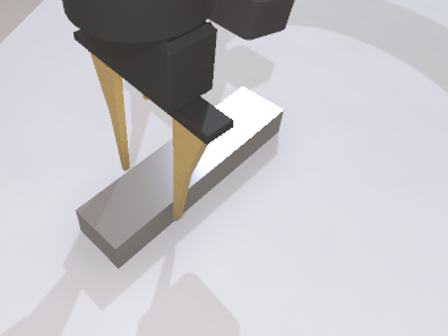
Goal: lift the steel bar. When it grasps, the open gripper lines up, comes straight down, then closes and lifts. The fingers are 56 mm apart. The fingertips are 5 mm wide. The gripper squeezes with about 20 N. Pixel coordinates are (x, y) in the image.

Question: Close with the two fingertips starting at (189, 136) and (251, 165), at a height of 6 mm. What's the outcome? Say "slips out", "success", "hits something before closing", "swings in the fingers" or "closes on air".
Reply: swings in the fingers
